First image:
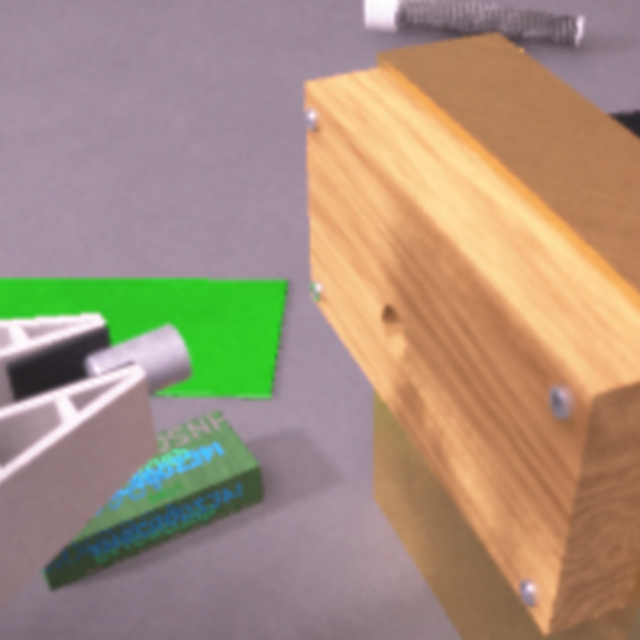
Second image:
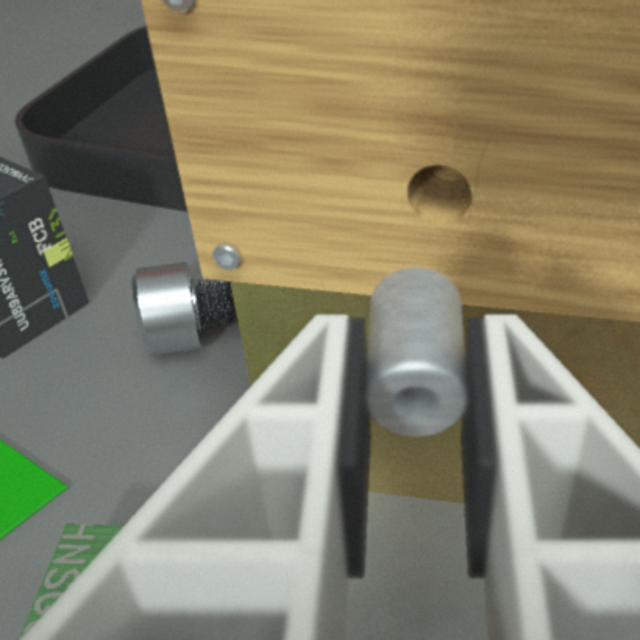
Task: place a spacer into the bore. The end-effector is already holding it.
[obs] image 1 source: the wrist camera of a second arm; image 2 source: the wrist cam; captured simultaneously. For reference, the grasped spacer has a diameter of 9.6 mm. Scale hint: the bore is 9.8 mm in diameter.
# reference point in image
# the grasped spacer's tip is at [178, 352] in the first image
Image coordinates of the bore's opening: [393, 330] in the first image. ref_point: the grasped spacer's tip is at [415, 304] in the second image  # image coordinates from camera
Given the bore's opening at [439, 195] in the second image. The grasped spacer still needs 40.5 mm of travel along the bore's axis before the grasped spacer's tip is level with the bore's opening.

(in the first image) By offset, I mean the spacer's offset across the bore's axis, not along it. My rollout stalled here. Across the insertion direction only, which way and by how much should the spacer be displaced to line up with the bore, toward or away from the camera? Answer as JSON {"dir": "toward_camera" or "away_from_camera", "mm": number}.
{"dir": "away_from_camera", "mm": 9.0}

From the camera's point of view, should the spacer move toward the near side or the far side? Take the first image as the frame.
Toward the far side.
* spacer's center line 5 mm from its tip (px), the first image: [151, 363]
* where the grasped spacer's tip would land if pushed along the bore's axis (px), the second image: [461, 128]
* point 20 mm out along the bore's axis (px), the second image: [418, 272]

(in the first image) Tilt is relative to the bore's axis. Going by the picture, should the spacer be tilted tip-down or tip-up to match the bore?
tip-down

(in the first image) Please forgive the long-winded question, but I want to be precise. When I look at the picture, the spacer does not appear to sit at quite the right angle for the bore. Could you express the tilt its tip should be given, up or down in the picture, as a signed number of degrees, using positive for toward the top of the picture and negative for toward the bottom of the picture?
-6°

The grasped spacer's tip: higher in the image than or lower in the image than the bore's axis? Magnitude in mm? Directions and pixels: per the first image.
higher, 6.2 mm

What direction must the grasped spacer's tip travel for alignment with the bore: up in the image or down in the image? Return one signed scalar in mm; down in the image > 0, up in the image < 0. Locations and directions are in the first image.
6.2
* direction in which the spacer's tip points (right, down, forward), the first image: [0.84, -0.38, 0.38]
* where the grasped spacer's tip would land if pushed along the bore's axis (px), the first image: [401, 291]
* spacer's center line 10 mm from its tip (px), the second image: [416, 368]
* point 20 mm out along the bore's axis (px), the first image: [290, 358]
